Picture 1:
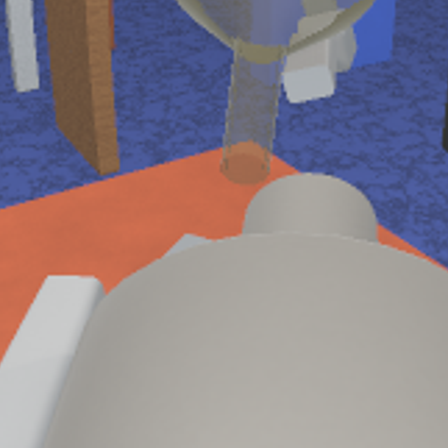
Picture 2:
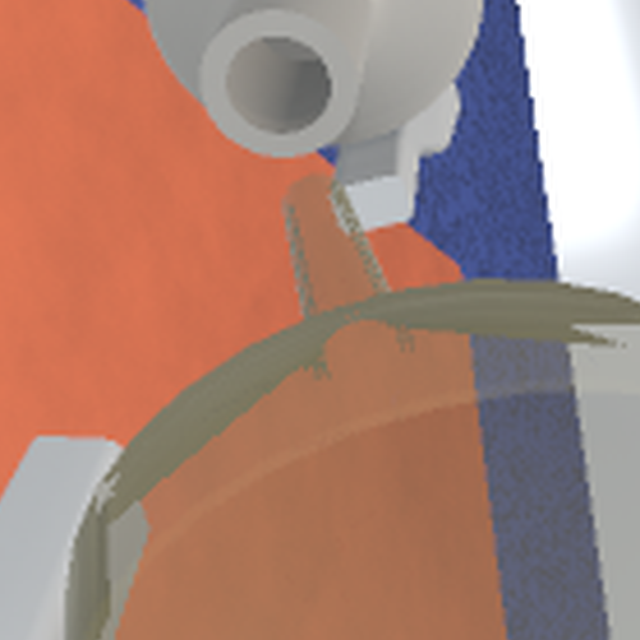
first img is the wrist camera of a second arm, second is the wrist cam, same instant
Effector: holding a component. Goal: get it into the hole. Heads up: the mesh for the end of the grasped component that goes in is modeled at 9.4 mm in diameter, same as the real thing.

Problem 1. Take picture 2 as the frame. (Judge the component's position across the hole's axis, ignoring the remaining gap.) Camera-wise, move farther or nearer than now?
Nearer
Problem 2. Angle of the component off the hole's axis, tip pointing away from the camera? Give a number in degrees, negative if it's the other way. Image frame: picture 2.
8
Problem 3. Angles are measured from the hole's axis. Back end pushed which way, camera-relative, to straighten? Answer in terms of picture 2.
Away from the camera.
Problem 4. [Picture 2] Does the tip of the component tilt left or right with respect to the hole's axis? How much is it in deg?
left, 13 degrees
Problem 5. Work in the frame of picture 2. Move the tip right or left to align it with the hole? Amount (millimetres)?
left, 8 mm
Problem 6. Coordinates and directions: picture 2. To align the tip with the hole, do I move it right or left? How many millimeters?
left, 8 mm
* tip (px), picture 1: (245, 169)
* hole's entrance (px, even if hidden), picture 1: (310, 227)
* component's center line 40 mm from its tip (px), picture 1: (264, 17)
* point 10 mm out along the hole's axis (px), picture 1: (312, 187)
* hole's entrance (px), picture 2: (278, 85)
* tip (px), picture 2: (315, 204)
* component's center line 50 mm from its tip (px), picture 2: (407, 492)
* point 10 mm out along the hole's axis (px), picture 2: (265, 124)
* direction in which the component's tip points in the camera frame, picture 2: [-0.29, -0.45, 0.85]
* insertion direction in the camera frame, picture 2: [-0.05, -0.52, 0.85]
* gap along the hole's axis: 11 mm
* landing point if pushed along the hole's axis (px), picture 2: (325, 157)
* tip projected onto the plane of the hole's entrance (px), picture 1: (236, 213)
